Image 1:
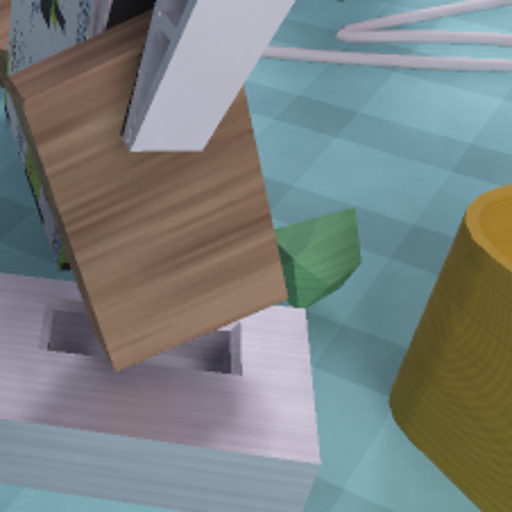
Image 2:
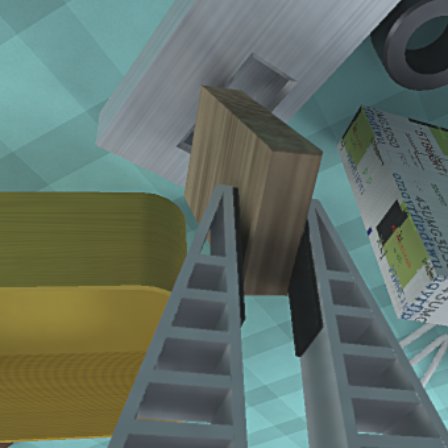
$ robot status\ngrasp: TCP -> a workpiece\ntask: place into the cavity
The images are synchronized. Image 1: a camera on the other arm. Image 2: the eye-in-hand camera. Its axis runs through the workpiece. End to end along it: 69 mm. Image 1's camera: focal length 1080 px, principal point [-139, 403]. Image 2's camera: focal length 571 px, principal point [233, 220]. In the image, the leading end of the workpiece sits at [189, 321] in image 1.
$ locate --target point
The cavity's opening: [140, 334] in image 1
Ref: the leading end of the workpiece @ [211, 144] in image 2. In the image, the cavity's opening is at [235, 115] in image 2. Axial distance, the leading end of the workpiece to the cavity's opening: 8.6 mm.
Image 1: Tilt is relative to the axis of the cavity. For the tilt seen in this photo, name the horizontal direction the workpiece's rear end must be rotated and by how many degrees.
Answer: Right, 21°
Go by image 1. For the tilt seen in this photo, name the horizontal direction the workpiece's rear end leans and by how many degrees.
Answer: Left, 21°
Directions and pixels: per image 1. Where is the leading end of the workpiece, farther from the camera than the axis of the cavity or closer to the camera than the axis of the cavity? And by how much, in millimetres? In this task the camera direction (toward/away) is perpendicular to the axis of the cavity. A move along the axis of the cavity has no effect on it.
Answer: 3.0 mm closer
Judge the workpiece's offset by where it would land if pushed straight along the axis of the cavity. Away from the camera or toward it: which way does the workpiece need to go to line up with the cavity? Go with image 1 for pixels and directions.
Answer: away
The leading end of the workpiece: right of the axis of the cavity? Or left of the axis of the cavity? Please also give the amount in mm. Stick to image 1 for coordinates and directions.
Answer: 10.0 mm right
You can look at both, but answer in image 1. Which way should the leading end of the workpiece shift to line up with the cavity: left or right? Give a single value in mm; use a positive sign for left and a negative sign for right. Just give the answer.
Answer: 10.0
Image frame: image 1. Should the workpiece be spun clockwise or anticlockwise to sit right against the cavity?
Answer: clockwise
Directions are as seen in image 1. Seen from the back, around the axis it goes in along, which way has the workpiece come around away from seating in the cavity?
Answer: Counterclockwise
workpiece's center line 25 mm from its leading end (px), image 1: [164, 232]
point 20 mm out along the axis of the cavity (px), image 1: [154, 264]
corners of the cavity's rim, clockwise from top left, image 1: [54, 303], [231, 324], [232, 368], [47, 344]
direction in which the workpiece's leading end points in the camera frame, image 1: [0.39, 0.70, 0.59]
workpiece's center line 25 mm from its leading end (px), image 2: [230, 167]
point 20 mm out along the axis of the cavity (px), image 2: [240, 150]
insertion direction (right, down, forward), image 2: [-0.09, -0.70, 0.71]
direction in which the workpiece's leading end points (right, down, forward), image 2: [-0.27, -0.41, 0.87]
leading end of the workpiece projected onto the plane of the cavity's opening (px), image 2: [209, 129]
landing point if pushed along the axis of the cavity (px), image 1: [182, 350]
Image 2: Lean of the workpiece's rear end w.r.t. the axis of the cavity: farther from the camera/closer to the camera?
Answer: closer
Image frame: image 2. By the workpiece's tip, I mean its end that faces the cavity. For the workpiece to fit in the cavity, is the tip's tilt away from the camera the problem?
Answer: Yes
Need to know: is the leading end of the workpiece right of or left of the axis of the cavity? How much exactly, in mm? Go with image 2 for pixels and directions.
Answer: 9.5 mm left
